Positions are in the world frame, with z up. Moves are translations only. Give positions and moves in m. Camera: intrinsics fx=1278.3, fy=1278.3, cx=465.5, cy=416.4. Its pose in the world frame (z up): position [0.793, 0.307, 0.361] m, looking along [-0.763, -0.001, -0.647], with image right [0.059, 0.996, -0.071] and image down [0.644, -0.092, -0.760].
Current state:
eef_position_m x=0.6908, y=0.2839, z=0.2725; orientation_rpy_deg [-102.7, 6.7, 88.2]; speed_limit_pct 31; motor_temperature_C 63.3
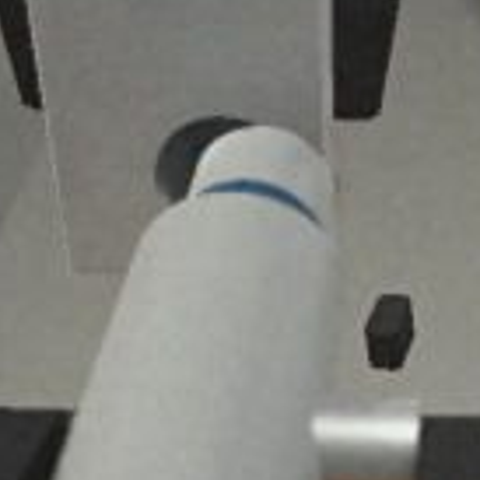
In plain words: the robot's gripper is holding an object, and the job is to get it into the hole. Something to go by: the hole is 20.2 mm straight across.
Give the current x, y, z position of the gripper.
x=0.6908, y=0.2839, z=0.2725
